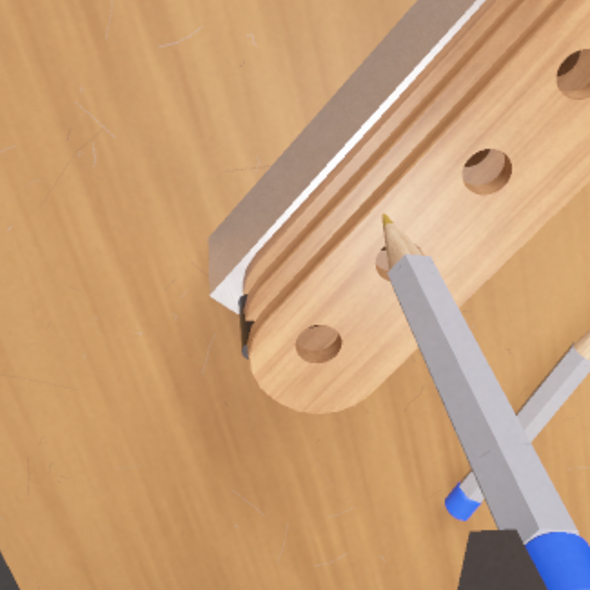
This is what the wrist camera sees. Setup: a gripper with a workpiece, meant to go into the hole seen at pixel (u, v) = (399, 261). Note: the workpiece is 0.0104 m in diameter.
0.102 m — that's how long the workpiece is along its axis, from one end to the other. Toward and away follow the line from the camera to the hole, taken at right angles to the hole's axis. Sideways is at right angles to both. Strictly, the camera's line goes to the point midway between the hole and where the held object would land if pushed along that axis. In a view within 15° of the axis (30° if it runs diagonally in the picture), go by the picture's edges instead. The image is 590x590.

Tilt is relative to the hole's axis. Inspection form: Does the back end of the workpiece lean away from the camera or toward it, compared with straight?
The back end leans 2° away from the camera.
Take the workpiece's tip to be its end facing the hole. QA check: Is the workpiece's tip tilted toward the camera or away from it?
The tip is tilted 2° toward the camera.
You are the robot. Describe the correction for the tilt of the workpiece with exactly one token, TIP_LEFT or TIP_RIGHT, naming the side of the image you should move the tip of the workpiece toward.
TIP_RIGHT
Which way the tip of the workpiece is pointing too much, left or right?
It points too much to the left.
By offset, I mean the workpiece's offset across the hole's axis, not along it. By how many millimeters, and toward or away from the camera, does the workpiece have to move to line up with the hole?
13.8 mm away from the camera.
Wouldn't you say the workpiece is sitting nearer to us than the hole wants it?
Yes
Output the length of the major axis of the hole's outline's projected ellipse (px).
49 px
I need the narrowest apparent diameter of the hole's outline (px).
41 px
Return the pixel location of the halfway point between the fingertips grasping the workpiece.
(550, 551)
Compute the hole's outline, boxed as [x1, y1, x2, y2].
[375, 240, 423, 282]
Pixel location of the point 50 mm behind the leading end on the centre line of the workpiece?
(451, 354)
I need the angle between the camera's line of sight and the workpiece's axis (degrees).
32°
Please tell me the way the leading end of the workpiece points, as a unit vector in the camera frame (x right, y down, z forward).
[-0.12, -0.44, 0.89]
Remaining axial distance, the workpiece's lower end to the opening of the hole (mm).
1.8 mm
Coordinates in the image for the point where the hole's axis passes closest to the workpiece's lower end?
(401, 265)
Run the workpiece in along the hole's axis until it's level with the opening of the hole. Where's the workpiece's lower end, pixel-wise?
(382, 211)
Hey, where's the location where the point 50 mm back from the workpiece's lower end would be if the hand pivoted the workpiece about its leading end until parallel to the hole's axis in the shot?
(440, 351)
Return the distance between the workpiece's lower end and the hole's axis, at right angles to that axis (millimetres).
13.8 mm
